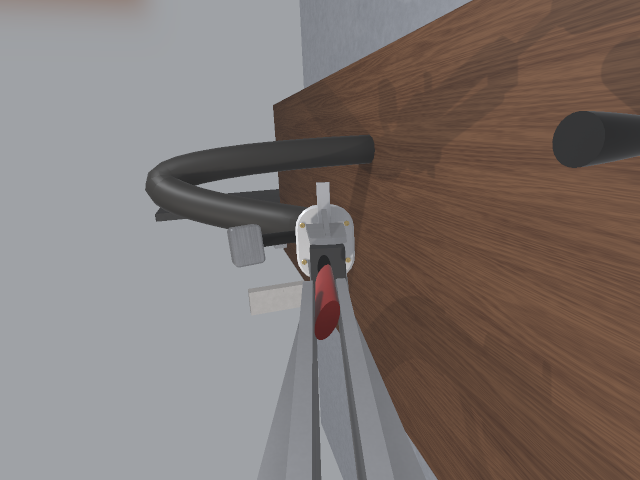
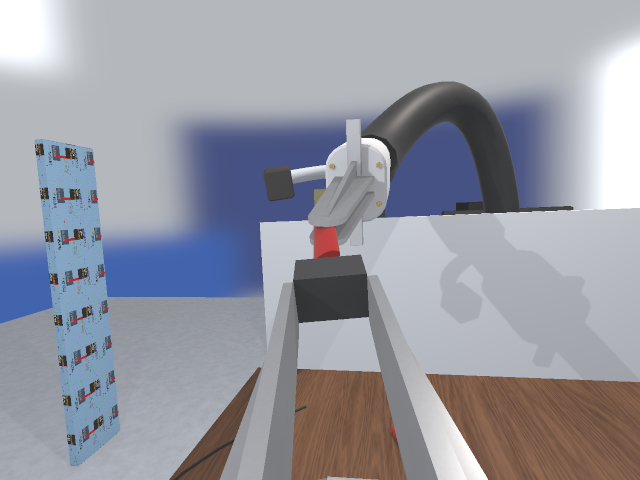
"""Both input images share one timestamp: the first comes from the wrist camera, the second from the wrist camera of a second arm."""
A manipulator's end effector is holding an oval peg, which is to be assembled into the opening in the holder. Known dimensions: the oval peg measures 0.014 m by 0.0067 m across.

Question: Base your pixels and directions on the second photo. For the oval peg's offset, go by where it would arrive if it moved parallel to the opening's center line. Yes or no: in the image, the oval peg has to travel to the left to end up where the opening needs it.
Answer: Yes

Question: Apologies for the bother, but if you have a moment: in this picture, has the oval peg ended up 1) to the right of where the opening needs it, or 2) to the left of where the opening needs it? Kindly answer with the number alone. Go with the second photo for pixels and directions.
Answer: 1

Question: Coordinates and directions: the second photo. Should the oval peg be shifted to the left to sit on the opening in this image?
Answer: Yes
